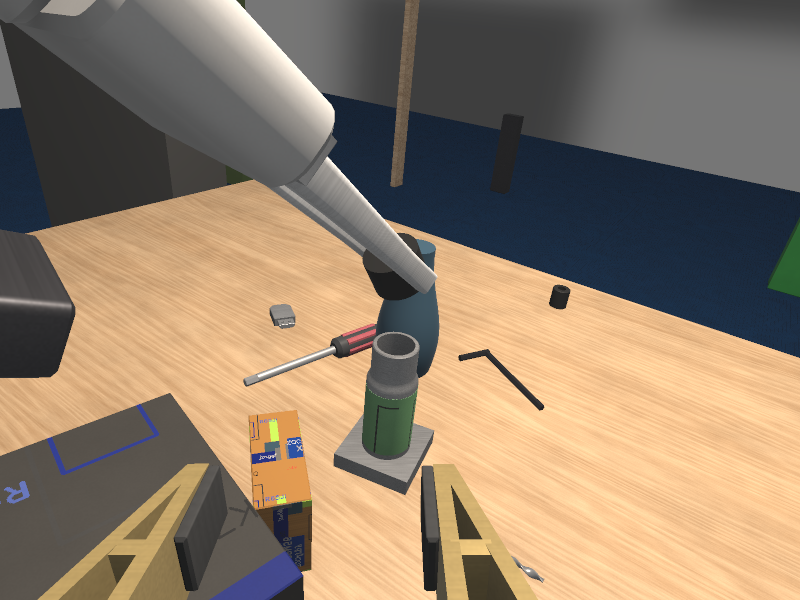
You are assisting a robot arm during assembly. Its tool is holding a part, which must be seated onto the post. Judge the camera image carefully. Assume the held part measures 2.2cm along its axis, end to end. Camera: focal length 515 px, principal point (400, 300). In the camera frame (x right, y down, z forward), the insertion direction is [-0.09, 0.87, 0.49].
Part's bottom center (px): (401, 280)
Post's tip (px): (396, 344)
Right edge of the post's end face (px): (418, 346)
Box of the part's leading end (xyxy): [375, 261, 428, 301]
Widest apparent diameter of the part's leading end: 56 px
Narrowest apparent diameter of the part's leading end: 36 px
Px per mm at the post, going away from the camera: 0.9
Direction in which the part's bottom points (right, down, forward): [0.29, 0.67, 0.68]
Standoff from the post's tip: 40 mm
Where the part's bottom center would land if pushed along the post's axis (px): (395, 338)

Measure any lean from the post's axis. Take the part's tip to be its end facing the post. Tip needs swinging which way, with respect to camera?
Toward the camera.

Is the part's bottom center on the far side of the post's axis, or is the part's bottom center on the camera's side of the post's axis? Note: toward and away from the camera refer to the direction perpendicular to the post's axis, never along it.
Far side

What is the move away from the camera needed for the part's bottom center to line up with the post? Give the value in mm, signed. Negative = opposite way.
-6

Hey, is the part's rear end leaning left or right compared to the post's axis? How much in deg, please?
21° left

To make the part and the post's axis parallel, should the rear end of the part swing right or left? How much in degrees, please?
21° right
